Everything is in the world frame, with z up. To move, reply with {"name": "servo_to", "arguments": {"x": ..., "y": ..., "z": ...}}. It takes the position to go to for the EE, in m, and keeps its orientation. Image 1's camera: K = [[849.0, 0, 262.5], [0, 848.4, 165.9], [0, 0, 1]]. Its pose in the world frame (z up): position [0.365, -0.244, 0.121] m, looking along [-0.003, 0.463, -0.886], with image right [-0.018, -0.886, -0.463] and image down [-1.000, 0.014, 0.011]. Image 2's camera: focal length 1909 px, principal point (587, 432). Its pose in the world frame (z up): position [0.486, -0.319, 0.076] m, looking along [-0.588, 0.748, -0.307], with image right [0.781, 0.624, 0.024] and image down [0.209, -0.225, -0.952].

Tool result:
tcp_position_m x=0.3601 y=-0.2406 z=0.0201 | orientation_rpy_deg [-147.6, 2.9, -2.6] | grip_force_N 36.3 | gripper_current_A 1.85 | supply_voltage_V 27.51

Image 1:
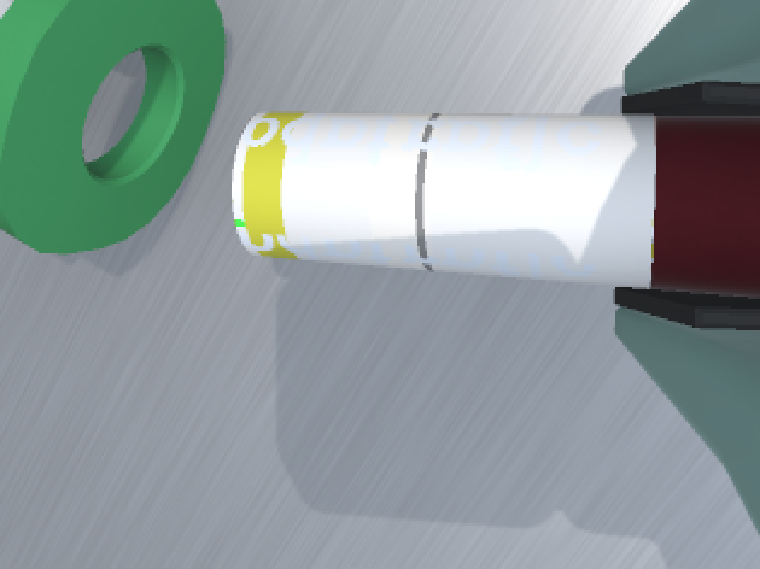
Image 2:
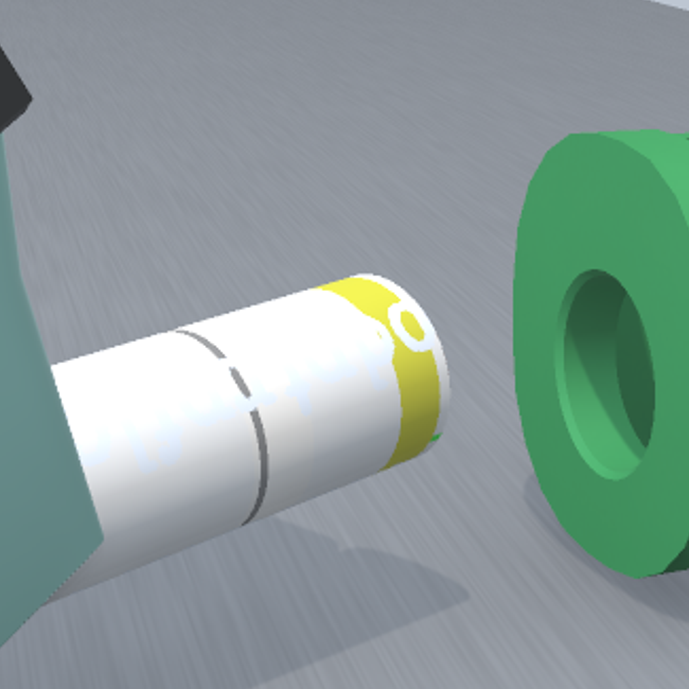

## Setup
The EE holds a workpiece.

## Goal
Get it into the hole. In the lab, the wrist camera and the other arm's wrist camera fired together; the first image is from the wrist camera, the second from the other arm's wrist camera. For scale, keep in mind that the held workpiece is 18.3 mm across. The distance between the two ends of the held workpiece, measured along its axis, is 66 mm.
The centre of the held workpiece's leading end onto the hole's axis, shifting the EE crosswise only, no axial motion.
{"name": "servo_to", "arguments": {"x": 0.3602, "y": -0.2406, "z": 0.0166}}
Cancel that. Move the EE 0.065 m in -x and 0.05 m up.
{"name": "servo_to", "arguments": {"x": 0.2951, "y": -0.2406, "z": 0.0701}}
